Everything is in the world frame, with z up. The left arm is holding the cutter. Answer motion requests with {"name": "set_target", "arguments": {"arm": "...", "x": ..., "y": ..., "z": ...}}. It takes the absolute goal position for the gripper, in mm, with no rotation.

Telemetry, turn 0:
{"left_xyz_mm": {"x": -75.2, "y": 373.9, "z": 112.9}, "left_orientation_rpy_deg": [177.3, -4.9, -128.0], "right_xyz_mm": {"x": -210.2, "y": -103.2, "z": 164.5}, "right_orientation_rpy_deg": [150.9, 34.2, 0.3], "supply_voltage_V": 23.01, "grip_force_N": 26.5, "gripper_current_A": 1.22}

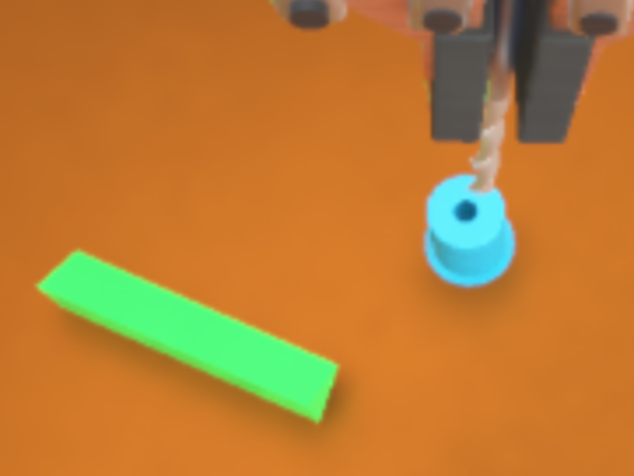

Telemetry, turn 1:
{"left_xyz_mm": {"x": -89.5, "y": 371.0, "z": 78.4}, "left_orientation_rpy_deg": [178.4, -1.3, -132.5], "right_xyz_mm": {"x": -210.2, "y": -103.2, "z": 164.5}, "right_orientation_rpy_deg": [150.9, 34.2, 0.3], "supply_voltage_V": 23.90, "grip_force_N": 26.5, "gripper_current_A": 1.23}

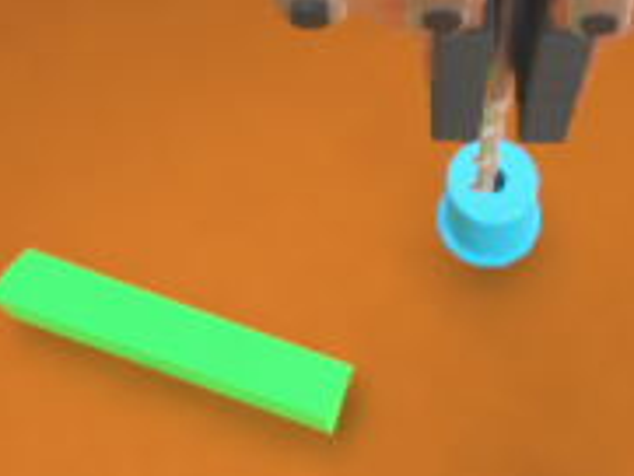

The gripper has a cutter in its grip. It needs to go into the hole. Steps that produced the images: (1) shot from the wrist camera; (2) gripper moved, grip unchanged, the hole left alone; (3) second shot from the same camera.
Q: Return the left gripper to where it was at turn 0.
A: {"name": "set_target", "arguments": {"arm": "left", "x": -75.2, "y": 373.9, "z": 112.9}}
